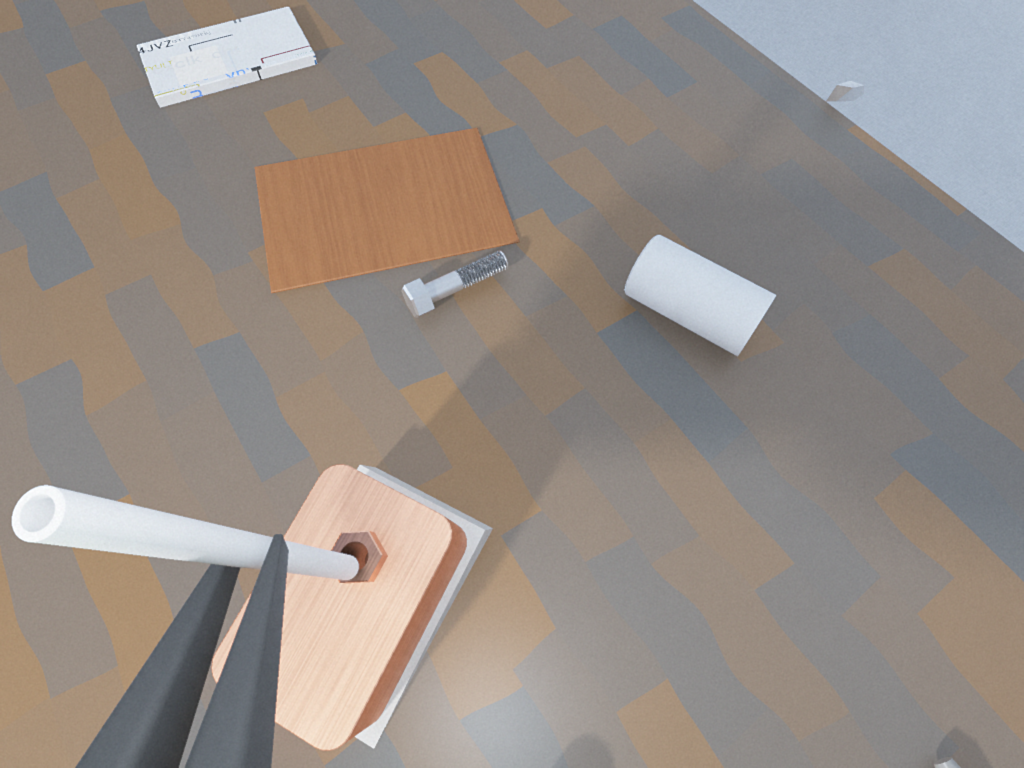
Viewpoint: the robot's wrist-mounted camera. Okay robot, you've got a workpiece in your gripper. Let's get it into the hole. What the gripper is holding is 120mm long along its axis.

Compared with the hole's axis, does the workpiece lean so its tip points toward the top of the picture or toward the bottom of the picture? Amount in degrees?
Down, 1 deg
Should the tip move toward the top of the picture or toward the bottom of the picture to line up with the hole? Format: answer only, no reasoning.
Up
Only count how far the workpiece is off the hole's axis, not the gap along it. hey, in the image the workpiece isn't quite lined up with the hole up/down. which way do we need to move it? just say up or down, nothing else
up
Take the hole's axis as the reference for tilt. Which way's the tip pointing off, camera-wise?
Toward the camera.
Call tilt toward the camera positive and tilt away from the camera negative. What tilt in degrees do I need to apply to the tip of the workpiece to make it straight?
-2°
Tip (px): [346, 567]
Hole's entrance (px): [354, 556]
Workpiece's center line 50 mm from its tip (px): [273, 554]
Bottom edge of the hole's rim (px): [350, 571]
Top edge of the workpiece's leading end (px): [349, 555]
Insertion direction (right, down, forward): [0.07, 0.31, 0.95]
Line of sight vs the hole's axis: 18 deg
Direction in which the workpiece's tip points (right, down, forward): [0.10, 0.33, 0.94]
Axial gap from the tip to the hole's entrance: 3.4 mm
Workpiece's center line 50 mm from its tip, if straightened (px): [279, 559]
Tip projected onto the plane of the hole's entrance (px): [350, 568]
